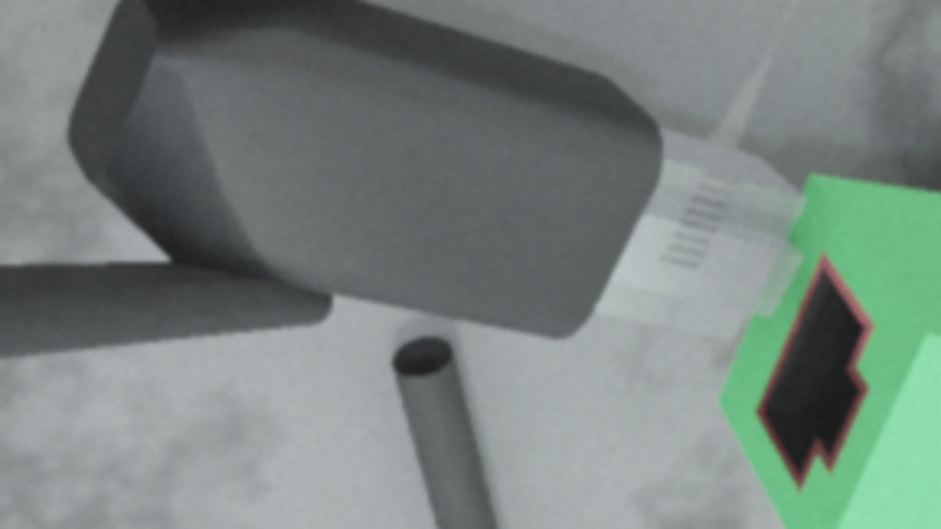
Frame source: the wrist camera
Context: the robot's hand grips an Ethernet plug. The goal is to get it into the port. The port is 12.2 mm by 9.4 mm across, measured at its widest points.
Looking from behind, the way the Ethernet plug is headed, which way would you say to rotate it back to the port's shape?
Clockwise.

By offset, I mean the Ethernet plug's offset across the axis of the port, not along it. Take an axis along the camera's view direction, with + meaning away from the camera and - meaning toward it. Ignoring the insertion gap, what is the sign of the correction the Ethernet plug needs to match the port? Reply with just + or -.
-

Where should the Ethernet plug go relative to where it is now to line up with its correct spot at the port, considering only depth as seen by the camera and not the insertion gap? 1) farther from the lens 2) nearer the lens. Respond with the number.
2

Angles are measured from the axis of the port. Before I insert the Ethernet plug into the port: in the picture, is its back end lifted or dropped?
Lifted

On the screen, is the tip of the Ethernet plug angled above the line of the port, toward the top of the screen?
No

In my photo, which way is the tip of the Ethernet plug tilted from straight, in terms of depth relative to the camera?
Away from the camera

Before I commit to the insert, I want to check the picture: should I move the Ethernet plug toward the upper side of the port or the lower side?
Move it toward the lower side in the picture.

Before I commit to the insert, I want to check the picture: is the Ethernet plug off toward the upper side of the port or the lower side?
It's off toward the upper side in the picture.

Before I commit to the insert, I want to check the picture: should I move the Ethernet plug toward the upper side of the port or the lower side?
Move it toward the lower side in the picture.
